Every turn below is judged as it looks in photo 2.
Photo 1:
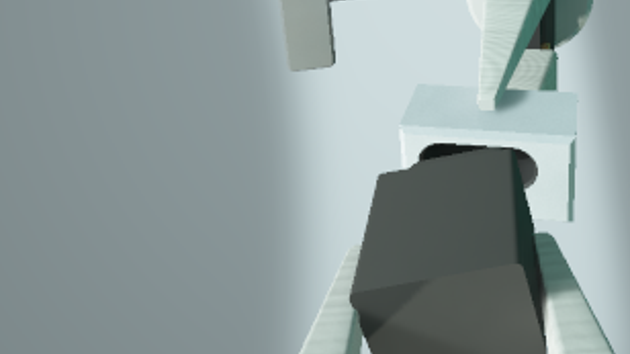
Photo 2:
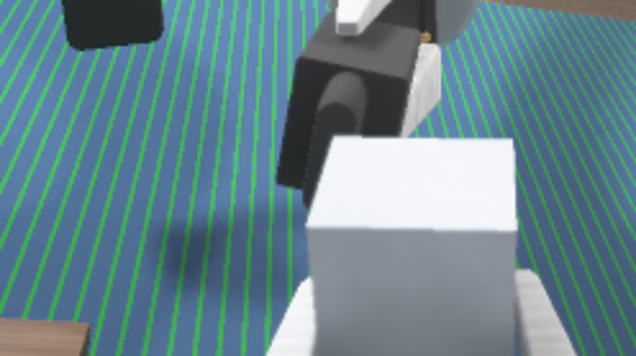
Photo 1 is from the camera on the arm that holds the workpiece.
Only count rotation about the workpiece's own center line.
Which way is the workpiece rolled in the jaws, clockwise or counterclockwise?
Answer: Clockwise

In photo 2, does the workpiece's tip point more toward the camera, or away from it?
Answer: Toward

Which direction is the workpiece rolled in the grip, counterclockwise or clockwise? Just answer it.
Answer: Clockwise
